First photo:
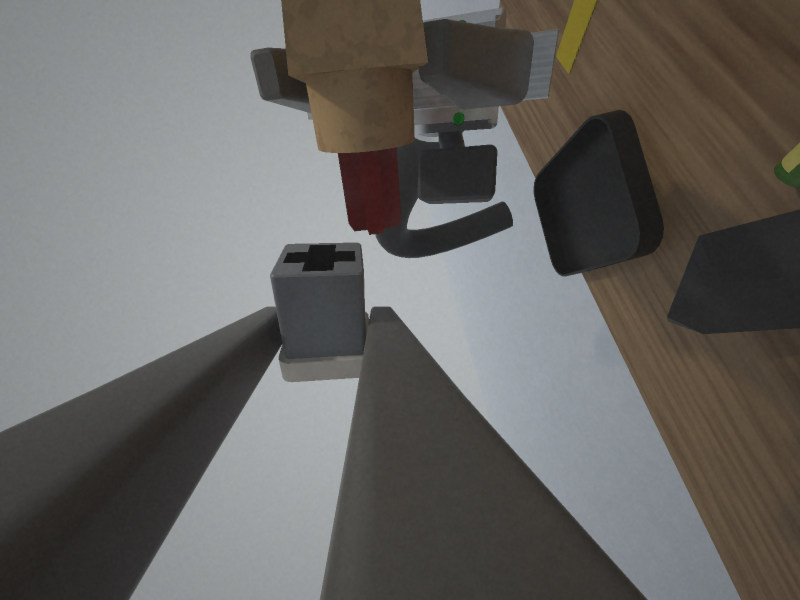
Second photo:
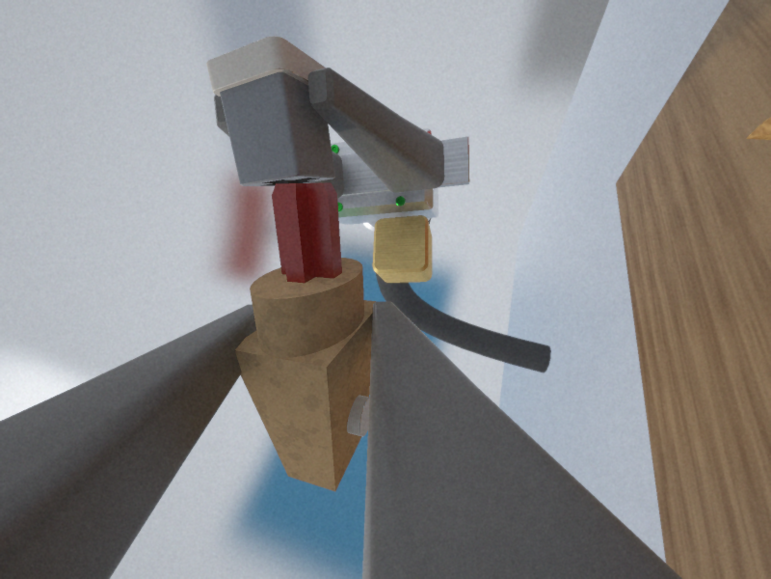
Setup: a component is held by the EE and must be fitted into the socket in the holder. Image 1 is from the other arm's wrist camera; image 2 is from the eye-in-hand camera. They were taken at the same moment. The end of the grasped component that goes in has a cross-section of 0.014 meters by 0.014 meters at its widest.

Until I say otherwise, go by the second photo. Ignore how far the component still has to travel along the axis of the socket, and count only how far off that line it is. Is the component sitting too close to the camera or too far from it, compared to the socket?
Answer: Too close
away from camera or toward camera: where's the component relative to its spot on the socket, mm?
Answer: toward camera, 20.1 mm
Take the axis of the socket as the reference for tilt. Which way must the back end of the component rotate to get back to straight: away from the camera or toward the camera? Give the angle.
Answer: Toward the camera, 5°
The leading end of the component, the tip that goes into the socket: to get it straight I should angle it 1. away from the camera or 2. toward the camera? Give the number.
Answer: 1
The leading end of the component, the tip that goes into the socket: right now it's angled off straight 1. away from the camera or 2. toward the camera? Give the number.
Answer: 2
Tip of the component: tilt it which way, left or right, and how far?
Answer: 4° to the left
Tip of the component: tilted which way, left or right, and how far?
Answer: 4° to the right
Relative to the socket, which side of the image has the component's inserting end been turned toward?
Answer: Right
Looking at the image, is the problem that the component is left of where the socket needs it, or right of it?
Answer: It's right of it.
